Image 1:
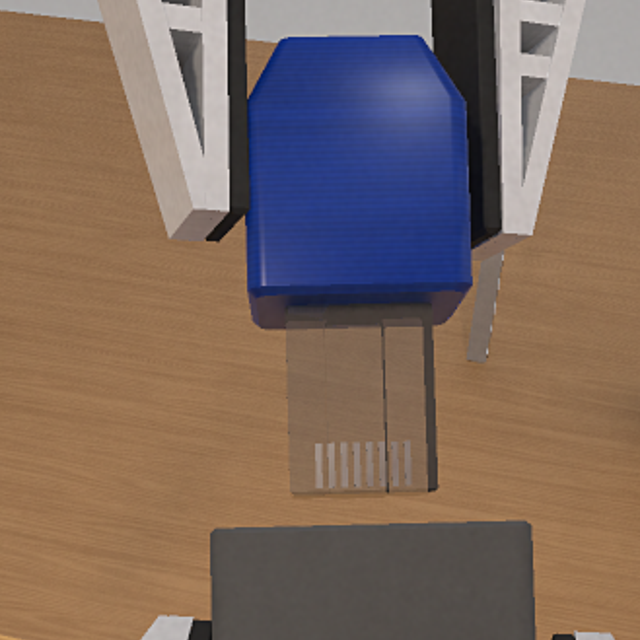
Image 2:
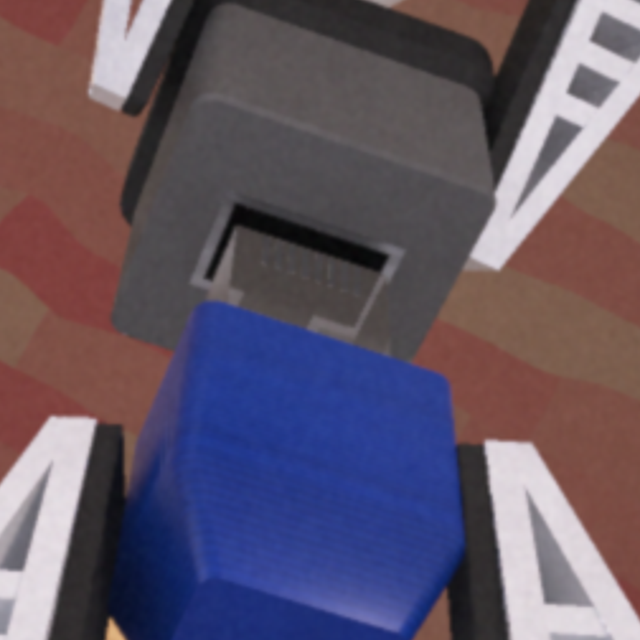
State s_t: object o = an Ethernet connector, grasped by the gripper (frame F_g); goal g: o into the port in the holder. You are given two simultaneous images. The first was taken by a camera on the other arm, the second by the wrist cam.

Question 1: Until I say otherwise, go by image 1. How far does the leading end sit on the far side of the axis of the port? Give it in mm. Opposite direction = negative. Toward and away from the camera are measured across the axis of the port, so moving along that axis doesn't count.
-0.2
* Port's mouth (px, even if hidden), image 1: (362, 527)
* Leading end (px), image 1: (361, 495)
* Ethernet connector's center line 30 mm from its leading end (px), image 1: (350, 131)
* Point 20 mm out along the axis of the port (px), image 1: (355, 283)
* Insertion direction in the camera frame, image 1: [0.03, 1.00, -0.05]
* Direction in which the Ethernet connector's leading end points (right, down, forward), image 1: [0.03, 1.00, -0.05]
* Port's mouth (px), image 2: (295, 266)
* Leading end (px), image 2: (296, 283)
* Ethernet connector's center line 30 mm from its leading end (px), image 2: (281, 584)
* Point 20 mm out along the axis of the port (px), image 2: (286, 440)
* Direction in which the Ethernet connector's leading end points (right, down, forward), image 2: [0.08, -0.55, 0.83]
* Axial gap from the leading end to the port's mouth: 2.6 mm
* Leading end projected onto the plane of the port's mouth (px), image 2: (297, 264)
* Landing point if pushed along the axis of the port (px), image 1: (362, 527)
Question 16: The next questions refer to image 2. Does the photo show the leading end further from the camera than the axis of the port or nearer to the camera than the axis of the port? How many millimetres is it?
Nearer, 0.2 mm
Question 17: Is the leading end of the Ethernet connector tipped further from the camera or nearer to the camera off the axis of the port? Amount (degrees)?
0°
